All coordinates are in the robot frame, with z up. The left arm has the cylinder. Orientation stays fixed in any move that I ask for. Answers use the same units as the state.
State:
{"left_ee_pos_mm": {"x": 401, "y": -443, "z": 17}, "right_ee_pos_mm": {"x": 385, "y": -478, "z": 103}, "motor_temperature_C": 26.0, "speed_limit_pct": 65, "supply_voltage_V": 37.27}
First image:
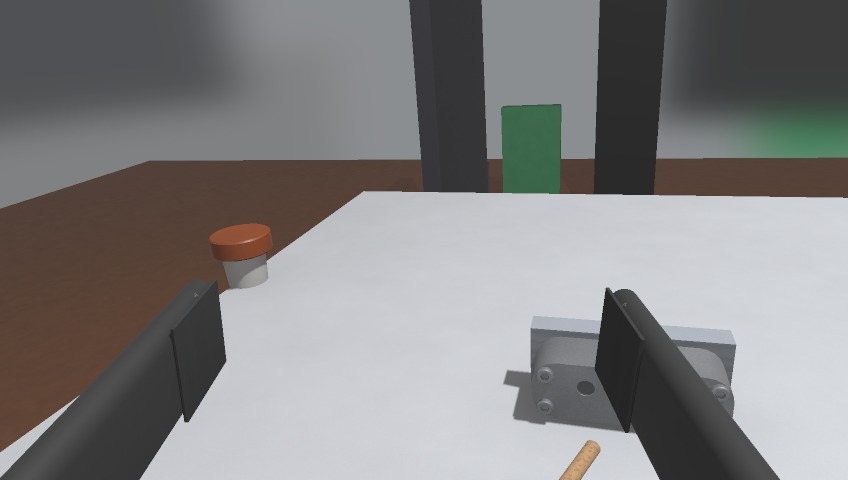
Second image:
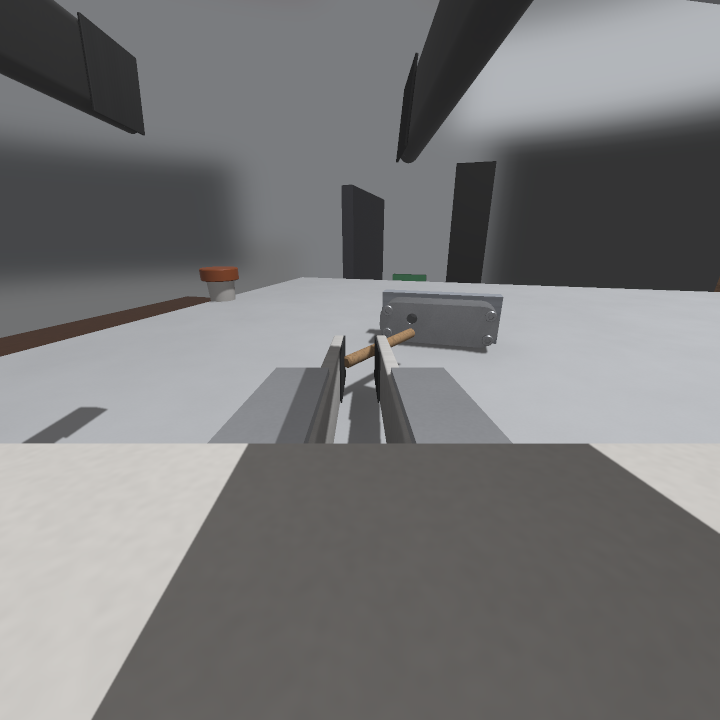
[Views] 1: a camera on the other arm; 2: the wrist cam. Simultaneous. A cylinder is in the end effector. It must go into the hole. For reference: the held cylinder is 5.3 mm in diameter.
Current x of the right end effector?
385 mm
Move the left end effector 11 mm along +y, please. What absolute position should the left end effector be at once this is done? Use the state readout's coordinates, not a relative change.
{"x": 401, "y": -432, "z": 17}
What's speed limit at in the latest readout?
65%
